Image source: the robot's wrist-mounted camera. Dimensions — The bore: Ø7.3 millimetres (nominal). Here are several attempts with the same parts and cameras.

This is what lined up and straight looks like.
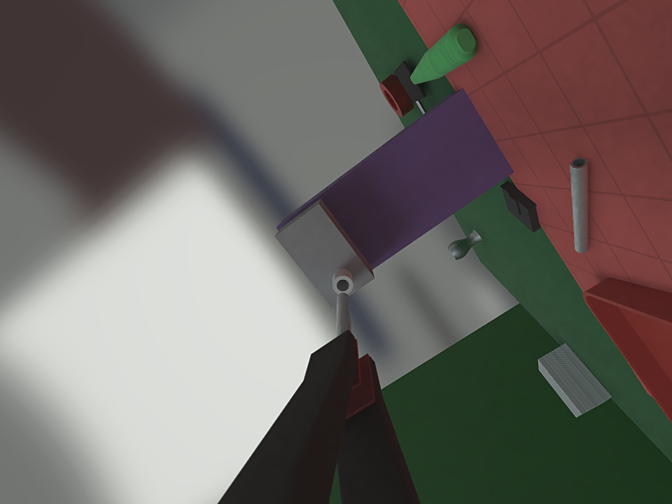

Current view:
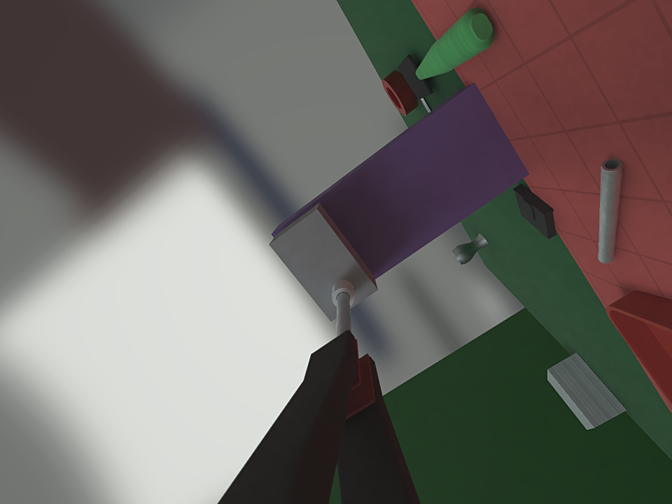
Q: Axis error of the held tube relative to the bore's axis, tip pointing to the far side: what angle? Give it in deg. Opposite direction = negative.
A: 0
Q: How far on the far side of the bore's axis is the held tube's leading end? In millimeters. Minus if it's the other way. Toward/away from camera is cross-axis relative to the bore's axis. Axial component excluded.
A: 0
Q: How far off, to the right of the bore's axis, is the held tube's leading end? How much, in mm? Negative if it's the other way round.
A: 0
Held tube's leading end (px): (343, 298)
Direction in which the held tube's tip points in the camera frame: [0.01, -0.26, 0.97]

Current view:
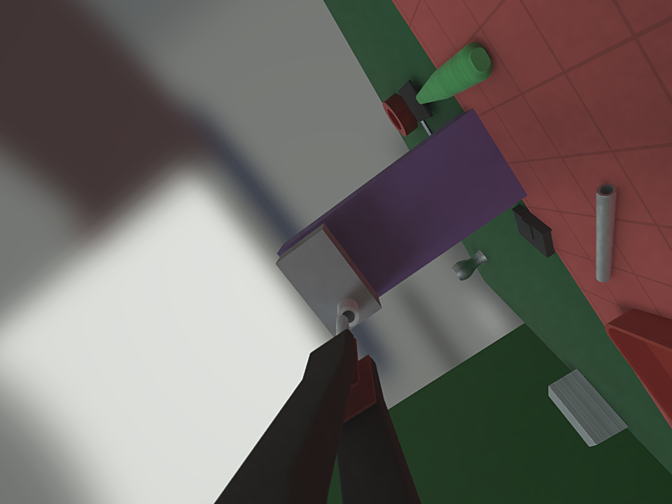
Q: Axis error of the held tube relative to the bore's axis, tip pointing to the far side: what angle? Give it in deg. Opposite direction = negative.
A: 9
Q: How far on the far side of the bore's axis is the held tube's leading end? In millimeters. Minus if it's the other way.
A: 1
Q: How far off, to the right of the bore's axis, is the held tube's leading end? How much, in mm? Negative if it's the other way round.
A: -3
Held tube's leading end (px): (341, 320)
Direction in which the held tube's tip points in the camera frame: [-0.01, -0.06, 1.00]

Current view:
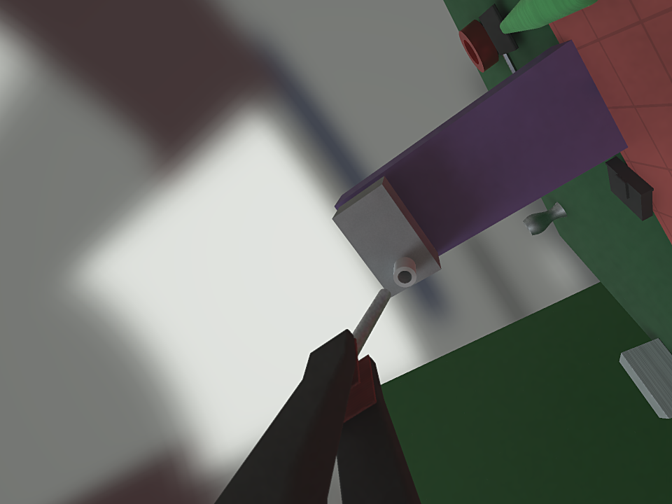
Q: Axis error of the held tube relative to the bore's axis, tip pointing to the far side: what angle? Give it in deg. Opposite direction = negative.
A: 2
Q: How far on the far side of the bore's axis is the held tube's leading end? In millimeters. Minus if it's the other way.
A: 7
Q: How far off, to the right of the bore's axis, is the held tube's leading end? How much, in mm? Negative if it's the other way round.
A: -10
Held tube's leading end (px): (384, 294)
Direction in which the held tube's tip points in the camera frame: [0.36, -0.31, 0.88]

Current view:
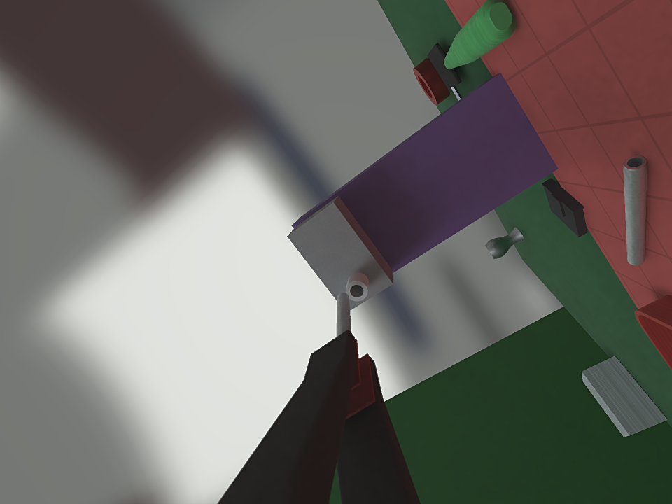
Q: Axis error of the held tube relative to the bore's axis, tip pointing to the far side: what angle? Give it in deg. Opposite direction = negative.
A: 3
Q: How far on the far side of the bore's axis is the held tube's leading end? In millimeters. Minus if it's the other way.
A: 4
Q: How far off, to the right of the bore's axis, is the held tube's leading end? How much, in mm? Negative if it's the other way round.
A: -6
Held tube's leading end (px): (343, 298)
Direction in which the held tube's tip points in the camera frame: [0.01, -0.26, 0.97]

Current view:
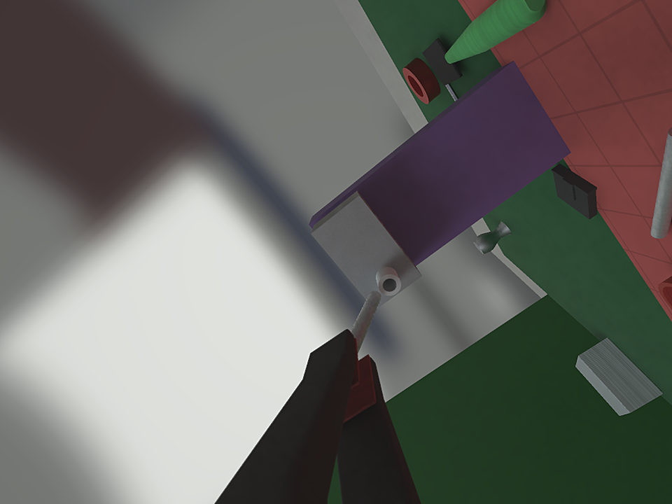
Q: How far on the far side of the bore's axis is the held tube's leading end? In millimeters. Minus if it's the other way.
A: 3
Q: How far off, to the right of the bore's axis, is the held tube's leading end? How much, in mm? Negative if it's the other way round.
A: -9
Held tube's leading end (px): (375, 296)
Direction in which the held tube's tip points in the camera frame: [0.28, -0.29, 0.92]

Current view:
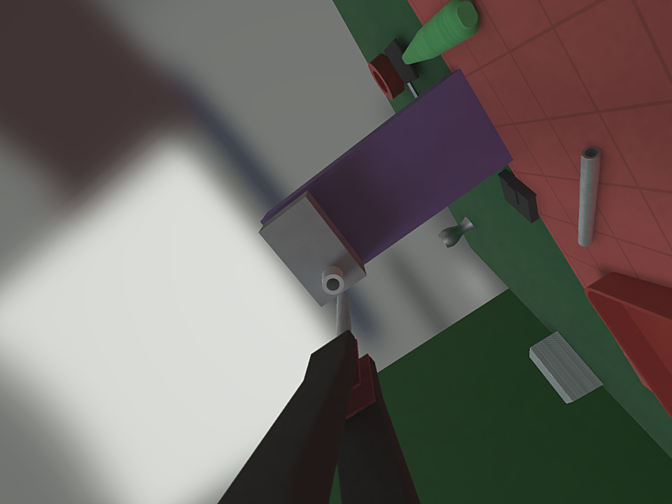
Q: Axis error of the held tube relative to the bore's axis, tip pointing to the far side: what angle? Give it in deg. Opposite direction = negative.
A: 3
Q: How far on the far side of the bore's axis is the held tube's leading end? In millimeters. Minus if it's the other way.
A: 6
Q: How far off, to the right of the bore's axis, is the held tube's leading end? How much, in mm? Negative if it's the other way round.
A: 5
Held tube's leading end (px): (343, 298)
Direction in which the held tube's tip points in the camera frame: [0.01, -0.26, 0.97]

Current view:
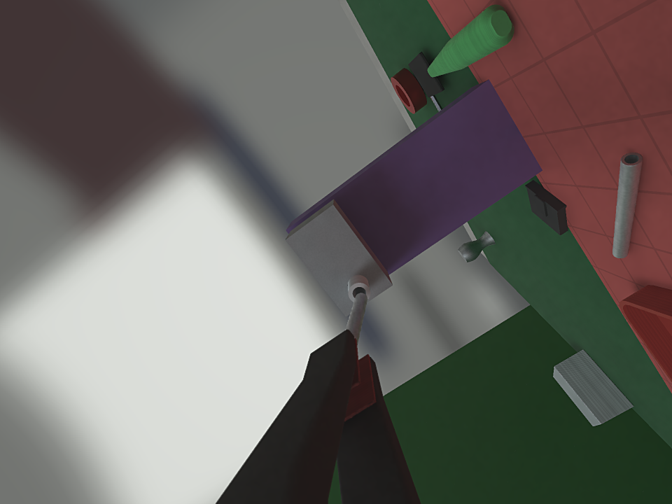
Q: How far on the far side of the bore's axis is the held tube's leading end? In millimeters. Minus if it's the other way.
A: 2
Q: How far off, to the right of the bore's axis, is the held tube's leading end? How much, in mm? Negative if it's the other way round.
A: 1
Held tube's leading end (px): (361, 298)
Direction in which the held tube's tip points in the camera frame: [0.17, -0.26, 0.95]
